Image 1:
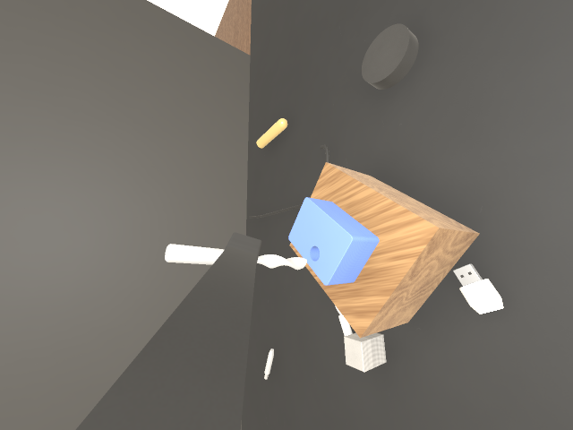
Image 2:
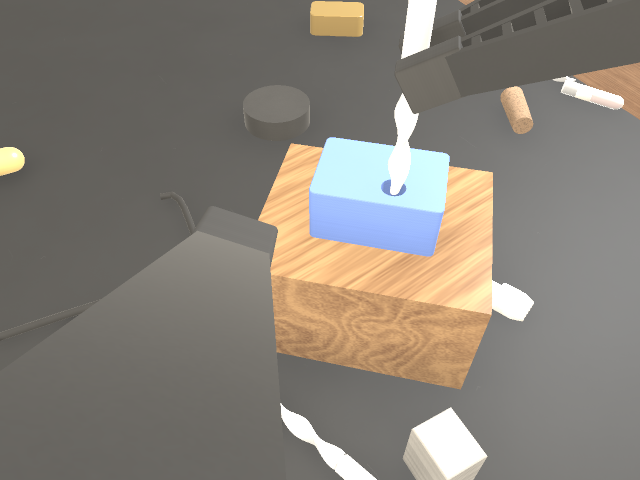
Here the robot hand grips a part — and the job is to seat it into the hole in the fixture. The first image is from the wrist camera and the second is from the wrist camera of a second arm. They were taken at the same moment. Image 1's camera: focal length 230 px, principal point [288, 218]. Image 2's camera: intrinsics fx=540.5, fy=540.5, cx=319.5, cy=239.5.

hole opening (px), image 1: [314, 253]
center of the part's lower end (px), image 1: [303, 263]
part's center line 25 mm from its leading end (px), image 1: [275, 261]
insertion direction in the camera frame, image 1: [0.82, 0.09, 0.57]
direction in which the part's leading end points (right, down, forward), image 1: [0.78, 0.18, 0.60]
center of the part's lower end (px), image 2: [395, 189]
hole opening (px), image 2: [393, 187]
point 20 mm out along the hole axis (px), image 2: [398, 150]
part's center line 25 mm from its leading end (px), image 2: [403, 135]
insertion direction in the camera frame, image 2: [-0.01, 0.68, 0.73]
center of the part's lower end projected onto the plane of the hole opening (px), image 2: [393, 201]
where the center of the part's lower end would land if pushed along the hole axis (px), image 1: [310, 263]
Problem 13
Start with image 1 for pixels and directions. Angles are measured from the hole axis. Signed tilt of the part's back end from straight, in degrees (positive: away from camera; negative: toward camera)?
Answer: -4°
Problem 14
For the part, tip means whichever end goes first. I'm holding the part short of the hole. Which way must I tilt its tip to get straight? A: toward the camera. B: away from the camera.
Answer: A
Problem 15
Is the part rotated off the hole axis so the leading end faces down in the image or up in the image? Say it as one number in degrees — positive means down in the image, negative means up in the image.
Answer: 5
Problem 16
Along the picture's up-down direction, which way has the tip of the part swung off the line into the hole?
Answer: Downward
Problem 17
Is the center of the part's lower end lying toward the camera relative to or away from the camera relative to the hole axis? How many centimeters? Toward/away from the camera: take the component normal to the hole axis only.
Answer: 0.46 cm away
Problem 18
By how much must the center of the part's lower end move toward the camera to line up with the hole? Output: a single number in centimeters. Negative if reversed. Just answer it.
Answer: 0.46
